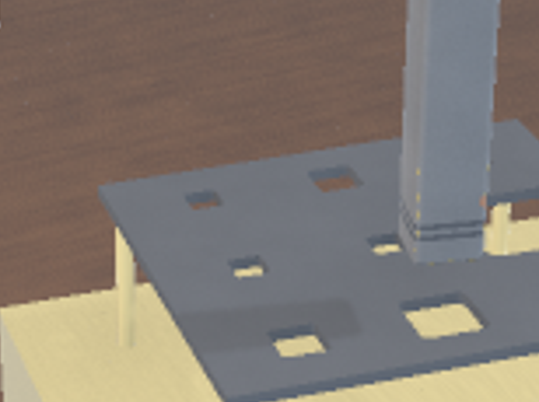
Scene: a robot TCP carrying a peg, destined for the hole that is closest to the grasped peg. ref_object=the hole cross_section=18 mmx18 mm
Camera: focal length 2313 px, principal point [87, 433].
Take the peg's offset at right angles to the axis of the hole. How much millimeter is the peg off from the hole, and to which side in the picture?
2 mm to the left
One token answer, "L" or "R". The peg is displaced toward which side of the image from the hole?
L
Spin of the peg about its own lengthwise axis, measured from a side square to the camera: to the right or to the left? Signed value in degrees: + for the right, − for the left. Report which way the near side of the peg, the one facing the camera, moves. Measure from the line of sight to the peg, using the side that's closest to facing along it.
15.3
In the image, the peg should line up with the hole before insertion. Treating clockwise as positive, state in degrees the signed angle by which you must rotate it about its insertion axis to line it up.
-8.8°
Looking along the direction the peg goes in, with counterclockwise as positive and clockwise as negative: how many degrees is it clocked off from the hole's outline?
-8.8°
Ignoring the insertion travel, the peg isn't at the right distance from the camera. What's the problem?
It's too far from the camera.
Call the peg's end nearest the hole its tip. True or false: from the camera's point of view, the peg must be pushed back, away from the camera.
False
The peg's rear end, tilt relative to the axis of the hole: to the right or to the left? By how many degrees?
left, 0.6°
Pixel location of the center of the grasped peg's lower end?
[440, 246]
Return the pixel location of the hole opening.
[443, 314]
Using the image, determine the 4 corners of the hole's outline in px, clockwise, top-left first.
[395, 302], [463, 291], [492, 326], [423, 339]
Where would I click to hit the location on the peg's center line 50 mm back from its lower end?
[450, 57]
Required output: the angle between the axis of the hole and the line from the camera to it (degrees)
58.9°
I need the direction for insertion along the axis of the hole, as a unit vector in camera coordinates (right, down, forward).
[0.03, 0.83, 0.56]
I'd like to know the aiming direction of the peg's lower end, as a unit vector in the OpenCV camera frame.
[0.04, 0.82, 0.56]
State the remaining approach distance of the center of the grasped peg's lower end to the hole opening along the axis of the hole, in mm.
17 mm
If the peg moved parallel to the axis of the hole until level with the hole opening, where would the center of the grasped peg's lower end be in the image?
[436, 307]
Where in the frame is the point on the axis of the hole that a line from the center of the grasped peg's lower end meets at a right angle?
[447, 253]
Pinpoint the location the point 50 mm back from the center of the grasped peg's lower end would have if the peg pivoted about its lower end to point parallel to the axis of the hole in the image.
[452, 57]
